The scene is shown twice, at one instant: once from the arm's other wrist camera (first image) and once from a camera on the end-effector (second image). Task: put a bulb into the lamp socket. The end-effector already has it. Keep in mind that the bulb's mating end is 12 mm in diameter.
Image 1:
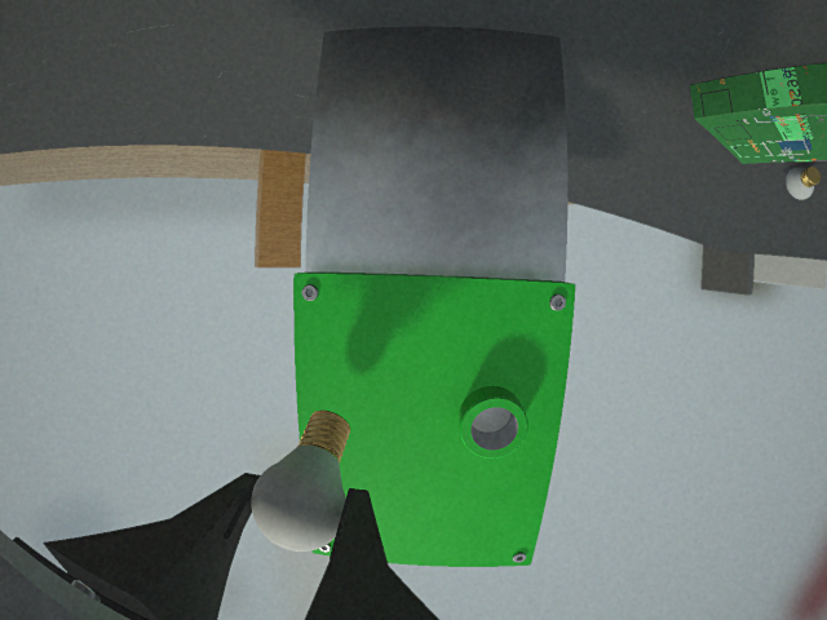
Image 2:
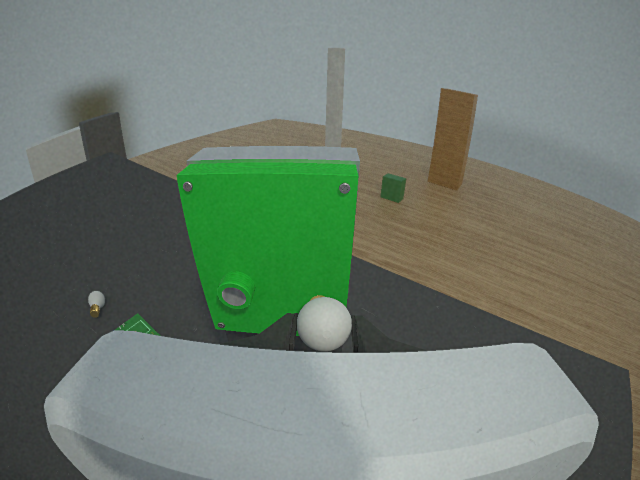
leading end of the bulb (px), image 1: [330, 422]
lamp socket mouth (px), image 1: [494, 429]
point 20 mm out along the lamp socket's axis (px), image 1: [505, 465]
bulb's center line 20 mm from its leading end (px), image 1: [306, 484]
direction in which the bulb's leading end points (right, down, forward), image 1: [0.16, -0.58, 0.80]
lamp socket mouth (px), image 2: [233, 296]
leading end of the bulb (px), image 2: [319, 306]
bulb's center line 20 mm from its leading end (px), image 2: [323, 319]
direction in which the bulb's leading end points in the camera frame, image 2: [-0.09, -0.07, 0.99]
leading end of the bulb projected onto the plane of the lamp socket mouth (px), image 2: [319, 302]
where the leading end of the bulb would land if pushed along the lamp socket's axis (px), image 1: [333, 419]
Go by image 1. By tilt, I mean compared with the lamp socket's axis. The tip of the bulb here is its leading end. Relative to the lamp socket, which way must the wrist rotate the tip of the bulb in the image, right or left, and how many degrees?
Left, 2 degrees
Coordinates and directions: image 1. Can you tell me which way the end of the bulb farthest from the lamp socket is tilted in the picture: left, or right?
Left
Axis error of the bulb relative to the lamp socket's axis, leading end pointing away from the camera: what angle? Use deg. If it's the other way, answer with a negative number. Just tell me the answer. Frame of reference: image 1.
-29
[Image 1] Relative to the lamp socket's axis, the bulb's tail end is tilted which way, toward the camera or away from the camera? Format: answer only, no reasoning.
away
